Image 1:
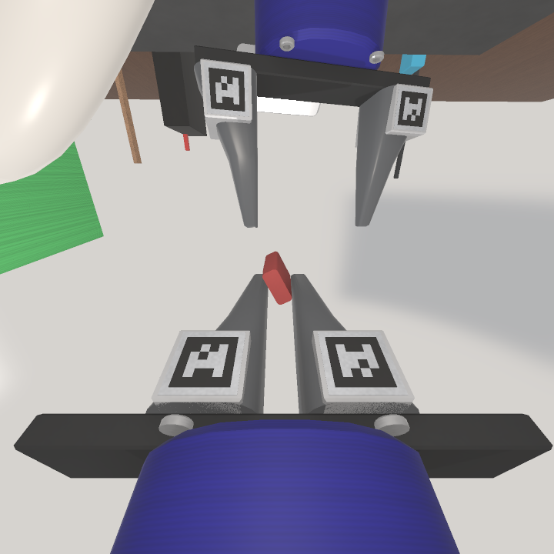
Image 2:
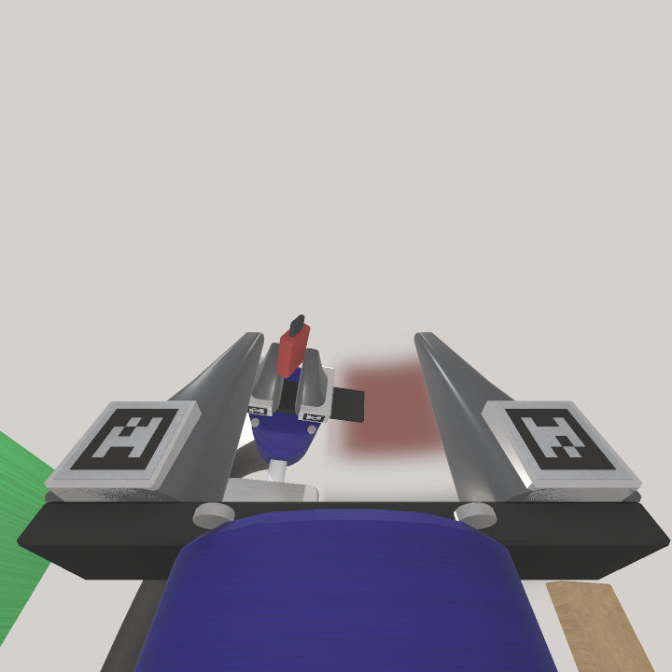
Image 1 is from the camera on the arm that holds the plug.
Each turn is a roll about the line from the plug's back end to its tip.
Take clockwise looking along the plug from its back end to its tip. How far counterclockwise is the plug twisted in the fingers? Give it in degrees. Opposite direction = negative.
27
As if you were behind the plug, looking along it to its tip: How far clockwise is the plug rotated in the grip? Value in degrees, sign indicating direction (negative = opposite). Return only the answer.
-27
